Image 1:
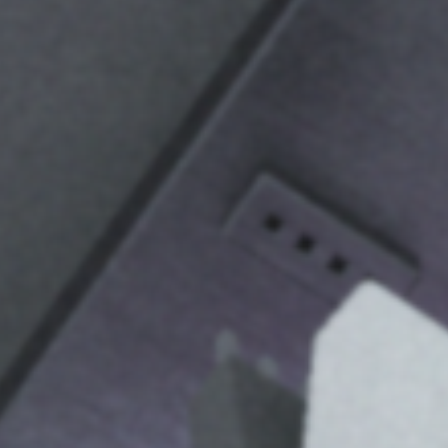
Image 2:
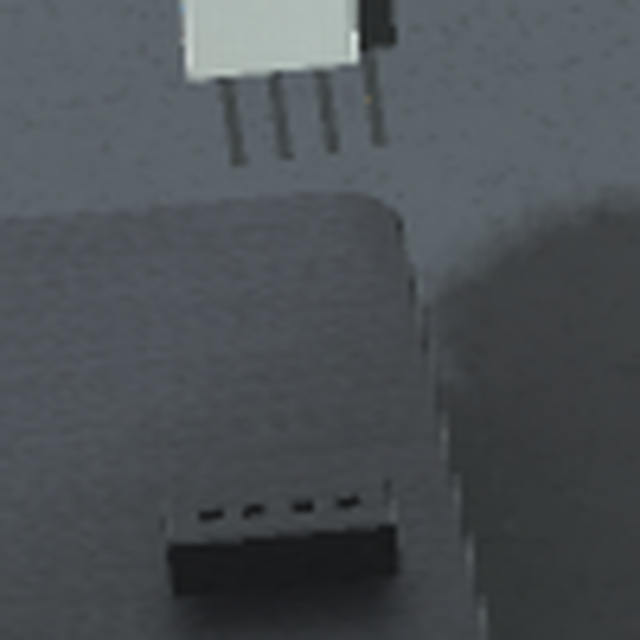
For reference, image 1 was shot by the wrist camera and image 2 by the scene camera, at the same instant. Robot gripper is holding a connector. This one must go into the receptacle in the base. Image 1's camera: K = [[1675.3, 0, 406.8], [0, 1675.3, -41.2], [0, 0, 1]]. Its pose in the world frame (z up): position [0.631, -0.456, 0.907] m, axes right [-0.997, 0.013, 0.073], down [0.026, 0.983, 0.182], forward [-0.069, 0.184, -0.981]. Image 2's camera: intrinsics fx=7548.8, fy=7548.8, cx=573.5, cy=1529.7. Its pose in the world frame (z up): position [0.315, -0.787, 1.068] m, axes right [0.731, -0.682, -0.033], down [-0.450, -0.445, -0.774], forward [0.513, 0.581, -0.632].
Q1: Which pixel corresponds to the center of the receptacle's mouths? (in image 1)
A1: (321, 256)
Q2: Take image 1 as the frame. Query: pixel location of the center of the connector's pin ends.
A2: (285, 376)
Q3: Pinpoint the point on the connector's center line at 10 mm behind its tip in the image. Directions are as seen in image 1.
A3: (301, 439)
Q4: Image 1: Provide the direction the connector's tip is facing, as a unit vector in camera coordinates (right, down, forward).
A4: [-0.17, -0.17, 0.97]
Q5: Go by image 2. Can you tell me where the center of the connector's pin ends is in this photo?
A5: (309, 152)
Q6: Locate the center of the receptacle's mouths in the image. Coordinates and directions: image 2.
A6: (278, 507)
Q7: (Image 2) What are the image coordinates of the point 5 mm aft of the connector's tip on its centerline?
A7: (300, 94)
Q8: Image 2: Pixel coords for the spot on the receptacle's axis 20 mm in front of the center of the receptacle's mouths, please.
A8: (263, 276)
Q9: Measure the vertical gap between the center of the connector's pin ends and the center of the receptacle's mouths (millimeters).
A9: 30.1 mm
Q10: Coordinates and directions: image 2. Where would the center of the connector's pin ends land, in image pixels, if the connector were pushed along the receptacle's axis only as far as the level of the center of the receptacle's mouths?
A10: (331, 502)
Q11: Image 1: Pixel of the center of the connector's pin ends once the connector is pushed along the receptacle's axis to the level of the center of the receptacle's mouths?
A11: (285, 232)
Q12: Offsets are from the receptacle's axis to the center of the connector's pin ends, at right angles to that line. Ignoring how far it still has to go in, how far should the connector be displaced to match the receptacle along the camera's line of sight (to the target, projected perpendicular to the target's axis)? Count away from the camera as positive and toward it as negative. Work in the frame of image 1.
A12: +2.4 mm
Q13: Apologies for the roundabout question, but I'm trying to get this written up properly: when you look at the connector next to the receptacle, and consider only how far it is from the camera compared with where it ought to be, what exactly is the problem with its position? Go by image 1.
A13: It's too close to the camera
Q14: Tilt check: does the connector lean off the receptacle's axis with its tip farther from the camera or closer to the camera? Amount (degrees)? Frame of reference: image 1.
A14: farther, 1 deg
